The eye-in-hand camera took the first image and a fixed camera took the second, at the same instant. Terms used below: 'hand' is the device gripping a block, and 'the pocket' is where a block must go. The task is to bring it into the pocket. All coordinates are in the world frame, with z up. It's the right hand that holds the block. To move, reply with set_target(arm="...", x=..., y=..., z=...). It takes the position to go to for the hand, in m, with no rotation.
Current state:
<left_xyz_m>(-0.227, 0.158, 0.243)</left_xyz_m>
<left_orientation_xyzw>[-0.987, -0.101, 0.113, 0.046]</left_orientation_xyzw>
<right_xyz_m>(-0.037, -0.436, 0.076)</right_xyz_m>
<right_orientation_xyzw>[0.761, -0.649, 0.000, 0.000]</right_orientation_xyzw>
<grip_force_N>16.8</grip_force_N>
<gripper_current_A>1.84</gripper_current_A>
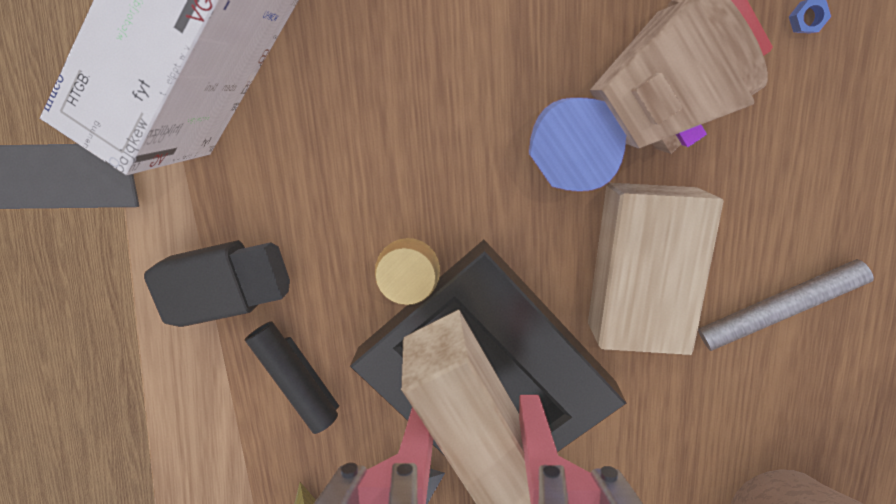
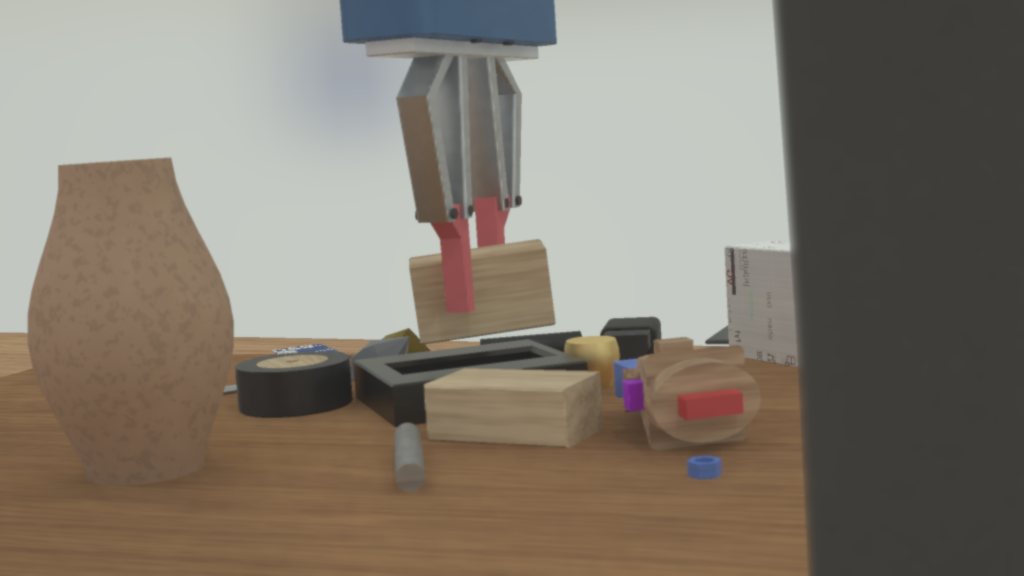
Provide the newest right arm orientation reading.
[0.761, -0.649, 0.000, 0.000]

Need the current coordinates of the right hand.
(-0.037, -0.436, 0.076)
